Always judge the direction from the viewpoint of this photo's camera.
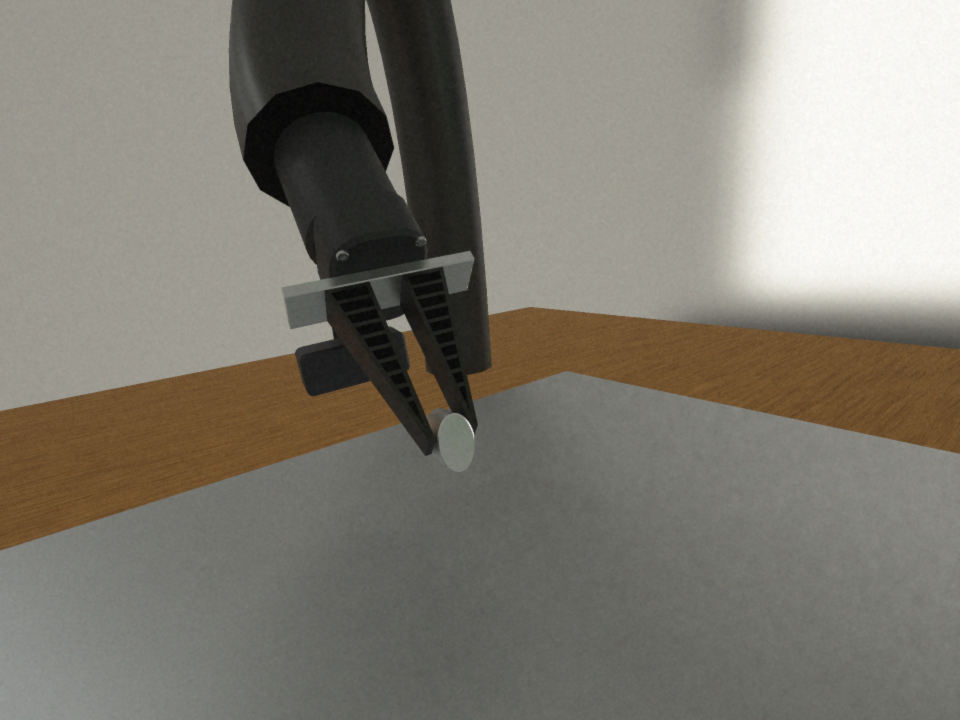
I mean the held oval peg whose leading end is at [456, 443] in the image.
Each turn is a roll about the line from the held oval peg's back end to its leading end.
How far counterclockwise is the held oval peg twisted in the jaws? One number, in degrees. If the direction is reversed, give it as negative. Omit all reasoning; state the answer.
-8
